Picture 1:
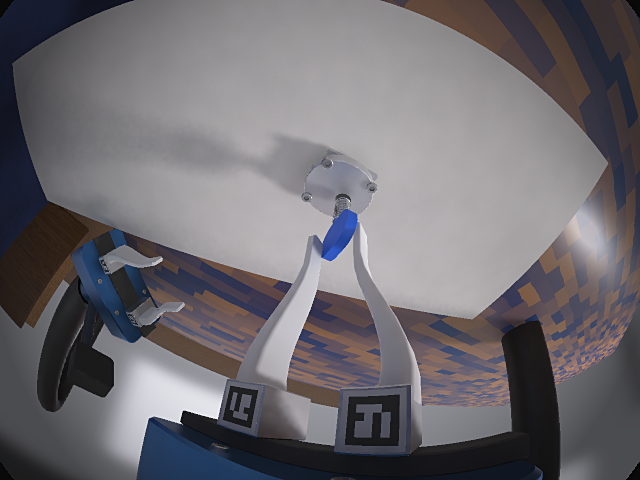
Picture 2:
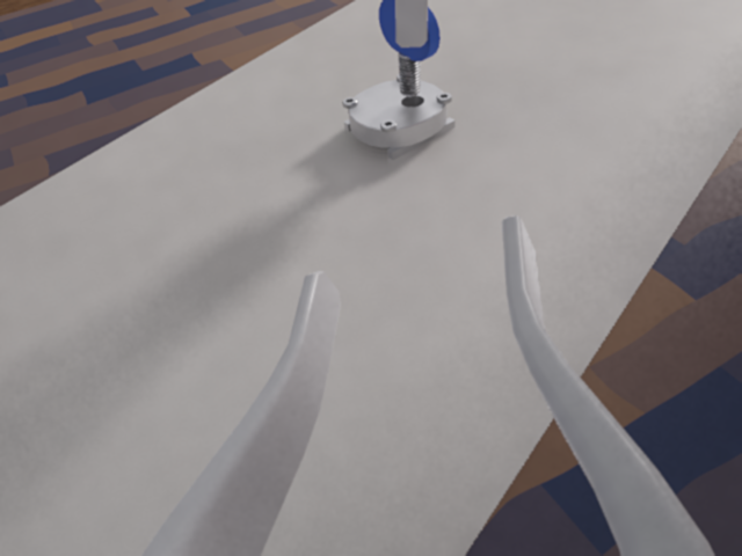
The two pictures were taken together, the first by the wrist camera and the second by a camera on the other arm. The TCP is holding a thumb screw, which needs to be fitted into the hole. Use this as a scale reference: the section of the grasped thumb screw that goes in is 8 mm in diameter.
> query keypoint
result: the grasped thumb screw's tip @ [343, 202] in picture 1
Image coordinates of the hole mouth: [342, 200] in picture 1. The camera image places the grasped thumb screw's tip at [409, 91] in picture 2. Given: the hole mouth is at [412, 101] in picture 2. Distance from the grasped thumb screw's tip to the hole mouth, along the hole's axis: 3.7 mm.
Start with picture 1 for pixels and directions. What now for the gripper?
Swing the thumb screw's tail end 2° to the right and 4° nearer to the camera, pivoting on its tip. Shift the thumb screw 1.1 mm further from the camera. Then slide it straight in.
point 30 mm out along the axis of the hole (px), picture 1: [338, 237]
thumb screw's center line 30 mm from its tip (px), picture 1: [336, 244]
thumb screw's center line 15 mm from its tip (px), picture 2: [409, 53]
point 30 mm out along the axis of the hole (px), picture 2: [407, 21]
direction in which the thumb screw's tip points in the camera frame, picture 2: [0.07, 0.66, 0.75]
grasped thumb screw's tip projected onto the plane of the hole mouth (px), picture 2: [410, 100]
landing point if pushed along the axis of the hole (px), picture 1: [343, 199]
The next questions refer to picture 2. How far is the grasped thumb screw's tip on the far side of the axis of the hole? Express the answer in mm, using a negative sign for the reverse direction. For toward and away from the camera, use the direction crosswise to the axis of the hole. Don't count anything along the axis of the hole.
0.8
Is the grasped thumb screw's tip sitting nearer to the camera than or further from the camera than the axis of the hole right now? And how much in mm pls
further, 0.8 mm
